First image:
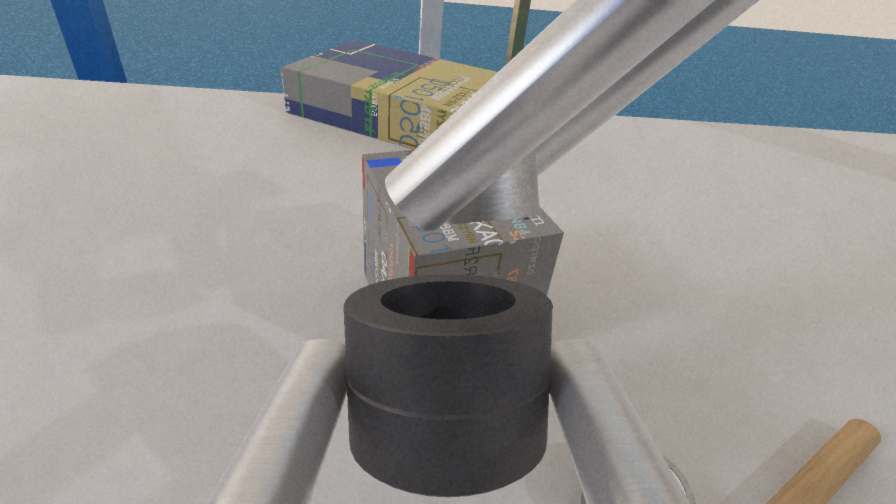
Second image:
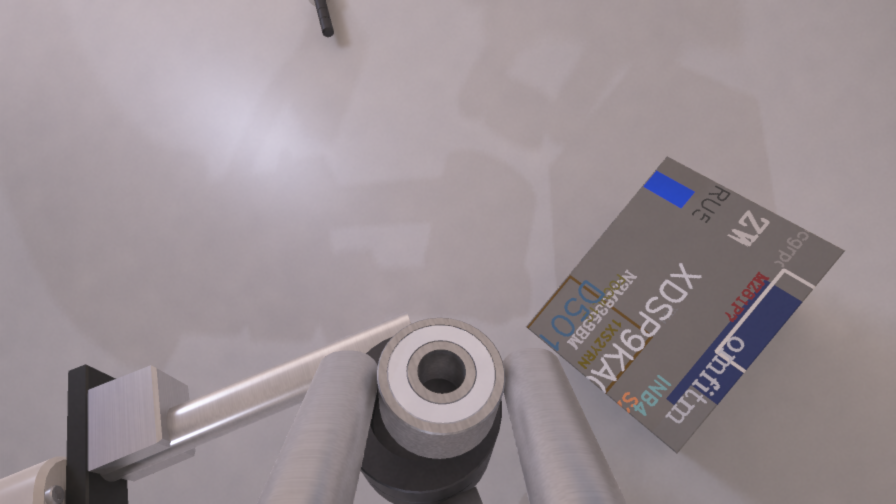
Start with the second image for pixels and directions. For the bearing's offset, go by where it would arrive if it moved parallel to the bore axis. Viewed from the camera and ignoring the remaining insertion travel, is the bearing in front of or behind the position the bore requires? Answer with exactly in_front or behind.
in_front

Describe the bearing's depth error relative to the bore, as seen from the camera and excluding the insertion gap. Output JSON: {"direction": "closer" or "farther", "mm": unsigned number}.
{"direction": "closer", "mm": 4}

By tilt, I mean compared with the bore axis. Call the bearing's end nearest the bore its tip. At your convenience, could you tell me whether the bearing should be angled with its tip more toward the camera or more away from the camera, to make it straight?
Away

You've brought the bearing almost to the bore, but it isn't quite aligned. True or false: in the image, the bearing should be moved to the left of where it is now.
True

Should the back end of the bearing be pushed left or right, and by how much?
Left, 4°
